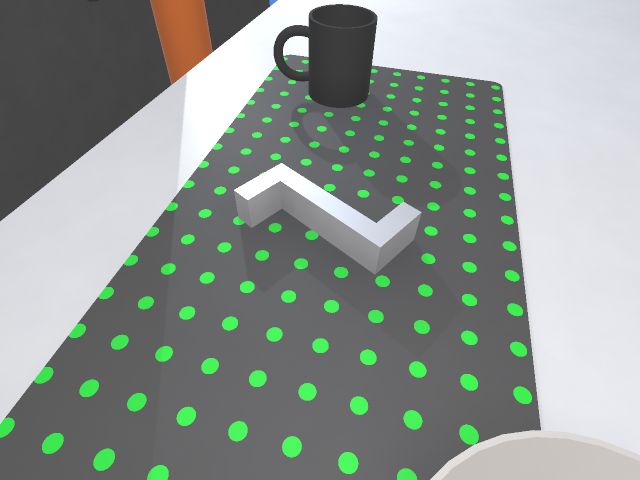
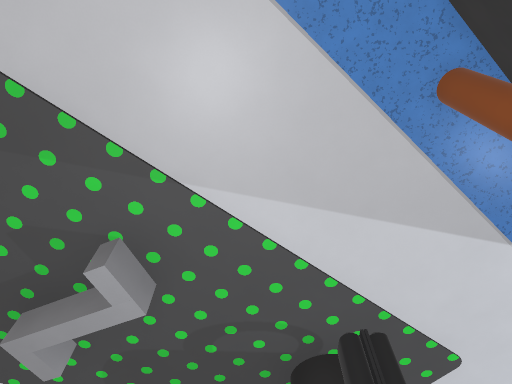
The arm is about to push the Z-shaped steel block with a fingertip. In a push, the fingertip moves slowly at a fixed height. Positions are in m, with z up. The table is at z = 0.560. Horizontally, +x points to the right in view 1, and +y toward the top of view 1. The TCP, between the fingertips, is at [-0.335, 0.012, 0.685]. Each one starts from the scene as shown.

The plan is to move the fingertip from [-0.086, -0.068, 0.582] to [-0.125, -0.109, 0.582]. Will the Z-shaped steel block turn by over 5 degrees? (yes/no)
yes

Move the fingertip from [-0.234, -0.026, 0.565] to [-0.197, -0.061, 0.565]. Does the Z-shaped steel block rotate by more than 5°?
No.

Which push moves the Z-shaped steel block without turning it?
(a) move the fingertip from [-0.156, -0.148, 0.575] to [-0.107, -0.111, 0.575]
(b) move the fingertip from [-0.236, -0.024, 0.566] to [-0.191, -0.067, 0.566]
(b)

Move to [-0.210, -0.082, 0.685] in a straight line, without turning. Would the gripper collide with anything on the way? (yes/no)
no

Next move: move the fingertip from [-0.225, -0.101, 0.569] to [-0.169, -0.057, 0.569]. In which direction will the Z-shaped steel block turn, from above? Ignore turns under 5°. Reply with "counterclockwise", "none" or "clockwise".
clockwise

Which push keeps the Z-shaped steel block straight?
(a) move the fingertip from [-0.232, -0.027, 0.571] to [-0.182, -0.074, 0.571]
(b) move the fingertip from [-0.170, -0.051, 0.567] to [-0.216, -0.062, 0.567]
(a)

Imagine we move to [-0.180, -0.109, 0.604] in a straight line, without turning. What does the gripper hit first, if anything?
Nothing

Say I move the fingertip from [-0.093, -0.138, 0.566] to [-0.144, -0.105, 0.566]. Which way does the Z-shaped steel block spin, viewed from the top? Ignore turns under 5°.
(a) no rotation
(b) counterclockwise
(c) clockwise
a

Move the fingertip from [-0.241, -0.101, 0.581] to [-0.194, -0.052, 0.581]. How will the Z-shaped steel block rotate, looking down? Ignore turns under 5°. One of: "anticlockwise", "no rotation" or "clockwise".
clockwise

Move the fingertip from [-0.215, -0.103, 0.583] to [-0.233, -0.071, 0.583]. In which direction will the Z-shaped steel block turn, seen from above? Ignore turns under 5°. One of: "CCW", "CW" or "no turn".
CW

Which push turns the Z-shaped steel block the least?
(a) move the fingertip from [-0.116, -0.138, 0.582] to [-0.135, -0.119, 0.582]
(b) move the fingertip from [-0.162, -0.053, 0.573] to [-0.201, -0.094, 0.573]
(a)

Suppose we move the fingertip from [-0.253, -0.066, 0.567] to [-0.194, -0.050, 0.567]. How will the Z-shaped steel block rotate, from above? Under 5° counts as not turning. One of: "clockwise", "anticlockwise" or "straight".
clockwise
